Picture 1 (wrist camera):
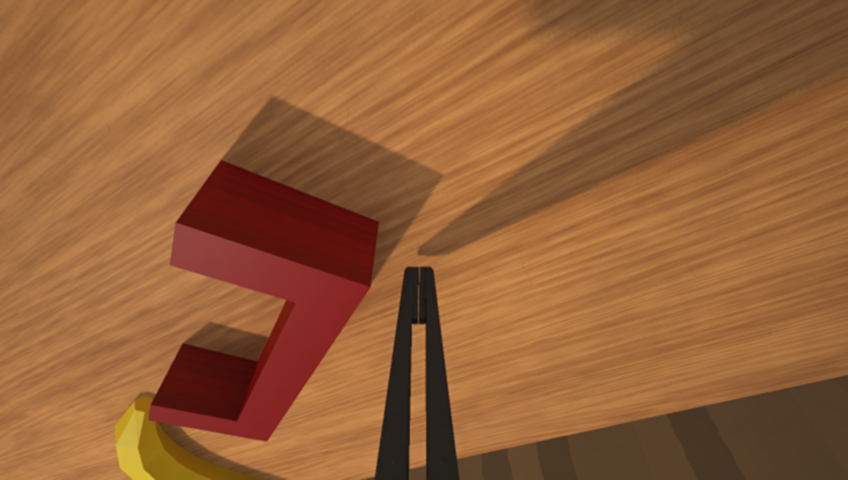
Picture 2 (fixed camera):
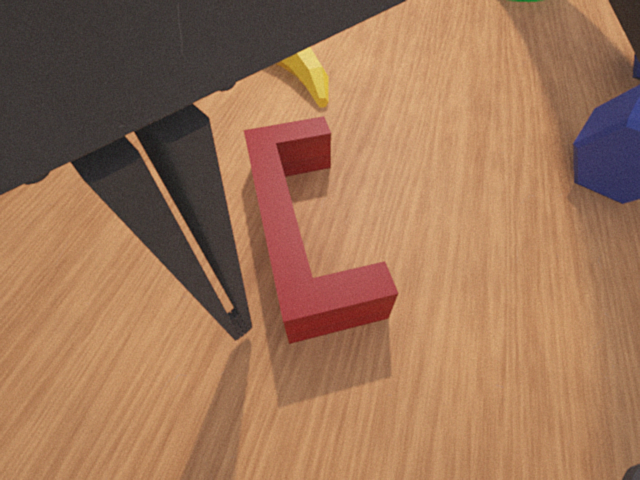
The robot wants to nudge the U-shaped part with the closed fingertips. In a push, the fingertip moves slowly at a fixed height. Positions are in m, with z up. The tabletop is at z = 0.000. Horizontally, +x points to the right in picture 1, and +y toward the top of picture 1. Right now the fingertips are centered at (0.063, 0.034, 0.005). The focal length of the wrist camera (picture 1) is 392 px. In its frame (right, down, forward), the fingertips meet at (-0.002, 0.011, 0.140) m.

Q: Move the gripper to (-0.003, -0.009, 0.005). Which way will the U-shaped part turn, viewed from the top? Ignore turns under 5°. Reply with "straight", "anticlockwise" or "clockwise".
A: straight
